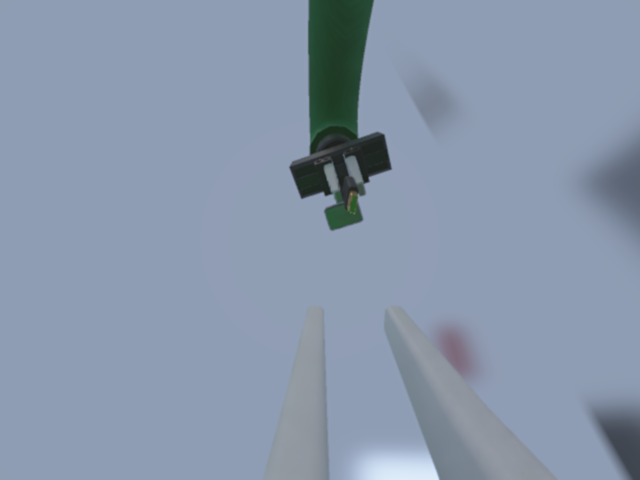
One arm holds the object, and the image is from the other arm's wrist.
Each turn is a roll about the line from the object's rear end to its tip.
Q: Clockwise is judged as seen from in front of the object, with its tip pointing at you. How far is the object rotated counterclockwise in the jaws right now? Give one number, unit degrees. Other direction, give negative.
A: -27

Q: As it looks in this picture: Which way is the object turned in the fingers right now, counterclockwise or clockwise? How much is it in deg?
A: Clockwise, 27°
